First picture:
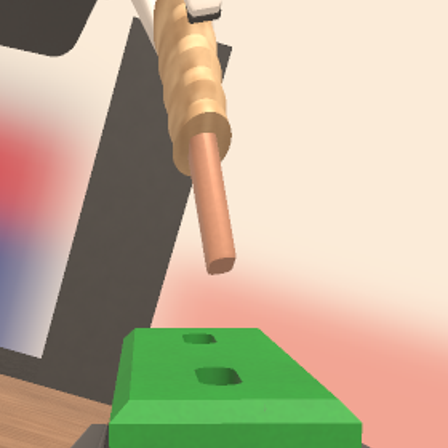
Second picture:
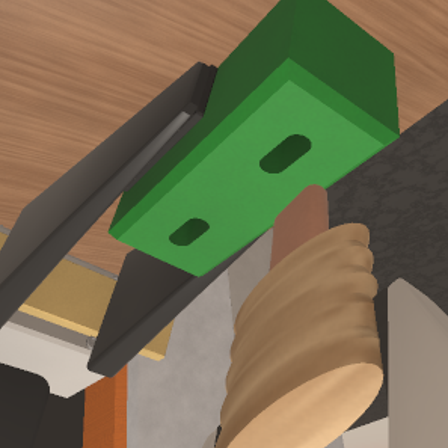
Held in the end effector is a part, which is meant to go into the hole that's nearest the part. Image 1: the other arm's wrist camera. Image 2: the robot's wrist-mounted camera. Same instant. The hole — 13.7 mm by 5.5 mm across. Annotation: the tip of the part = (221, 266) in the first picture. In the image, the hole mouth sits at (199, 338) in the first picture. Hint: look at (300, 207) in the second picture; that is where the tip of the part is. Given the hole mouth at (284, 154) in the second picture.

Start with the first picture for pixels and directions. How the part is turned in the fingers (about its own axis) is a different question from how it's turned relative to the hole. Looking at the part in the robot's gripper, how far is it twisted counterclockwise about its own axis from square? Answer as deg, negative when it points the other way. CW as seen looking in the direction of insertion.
0
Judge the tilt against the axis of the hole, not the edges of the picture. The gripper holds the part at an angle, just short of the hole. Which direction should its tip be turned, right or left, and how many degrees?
Left, 10 degrees
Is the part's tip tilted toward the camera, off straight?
Yes.
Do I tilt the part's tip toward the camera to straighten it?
No.
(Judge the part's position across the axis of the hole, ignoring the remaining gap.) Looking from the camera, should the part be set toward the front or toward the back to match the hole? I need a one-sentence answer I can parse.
It should be set toward the front.
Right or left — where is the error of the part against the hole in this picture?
Right
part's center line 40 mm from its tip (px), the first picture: (184, 44)
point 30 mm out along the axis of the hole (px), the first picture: (200, 159)
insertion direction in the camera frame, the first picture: [0.01, 0.97, 0.22]
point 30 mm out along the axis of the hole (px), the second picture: (267, 287)
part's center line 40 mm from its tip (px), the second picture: (295, 389)
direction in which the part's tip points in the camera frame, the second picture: [0.00, -0.47, 0.89]
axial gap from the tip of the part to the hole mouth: 12.3 mm
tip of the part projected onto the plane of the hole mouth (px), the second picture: (304, 159)
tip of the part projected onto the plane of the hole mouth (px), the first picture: (220, 337)
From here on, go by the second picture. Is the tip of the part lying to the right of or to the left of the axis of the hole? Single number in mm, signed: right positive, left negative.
4.1
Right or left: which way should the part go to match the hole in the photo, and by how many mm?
Left, 4.1 mm
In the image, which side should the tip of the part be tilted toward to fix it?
Right
